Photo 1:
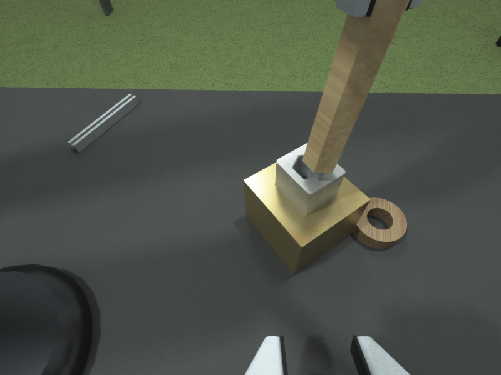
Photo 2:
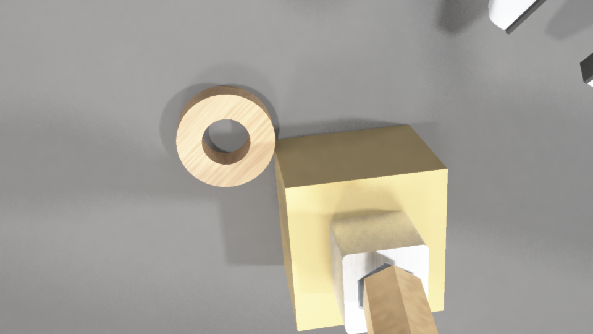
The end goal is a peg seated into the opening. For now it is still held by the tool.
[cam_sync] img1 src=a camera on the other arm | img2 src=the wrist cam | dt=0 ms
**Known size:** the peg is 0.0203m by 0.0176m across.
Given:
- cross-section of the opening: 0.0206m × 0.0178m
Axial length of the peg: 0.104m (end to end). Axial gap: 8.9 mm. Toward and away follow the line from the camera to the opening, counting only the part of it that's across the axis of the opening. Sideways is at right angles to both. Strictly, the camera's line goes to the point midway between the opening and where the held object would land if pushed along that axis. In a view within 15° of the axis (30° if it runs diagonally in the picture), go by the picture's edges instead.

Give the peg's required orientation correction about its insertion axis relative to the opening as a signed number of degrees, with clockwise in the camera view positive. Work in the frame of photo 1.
-4°
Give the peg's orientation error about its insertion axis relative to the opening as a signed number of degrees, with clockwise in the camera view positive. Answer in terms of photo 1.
4°
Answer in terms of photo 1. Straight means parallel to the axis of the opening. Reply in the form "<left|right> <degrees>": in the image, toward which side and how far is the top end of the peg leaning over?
right 5
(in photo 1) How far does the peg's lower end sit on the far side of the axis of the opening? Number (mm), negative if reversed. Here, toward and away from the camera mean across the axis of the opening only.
-3
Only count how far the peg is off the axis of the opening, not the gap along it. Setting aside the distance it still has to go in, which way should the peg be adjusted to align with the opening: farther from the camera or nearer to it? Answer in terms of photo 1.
Farther
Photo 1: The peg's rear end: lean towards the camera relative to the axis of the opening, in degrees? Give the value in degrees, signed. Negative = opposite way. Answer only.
-6
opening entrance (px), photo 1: (310, 166)
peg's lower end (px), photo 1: (320, 161)
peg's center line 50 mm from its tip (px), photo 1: (351, 78)
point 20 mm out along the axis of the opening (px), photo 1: (315, 141)
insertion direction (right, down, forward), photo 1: [0.03, 0.59, 0.81]
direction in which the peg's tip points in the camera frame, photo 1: [-0.08, 0.64, 0.76]
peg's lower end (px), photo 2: (391, 292)
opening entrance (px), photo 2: (386, 290)
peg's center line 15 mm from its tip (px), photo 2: (398, 322)
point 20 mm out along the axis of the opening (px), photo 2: (403, 328)
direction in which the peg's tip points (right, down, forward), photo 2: [0.00, -0.40, 0.92]
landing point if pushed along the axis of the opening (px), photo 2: (384, 276)
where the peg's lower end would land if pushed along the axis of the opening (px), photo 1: (317, 171)
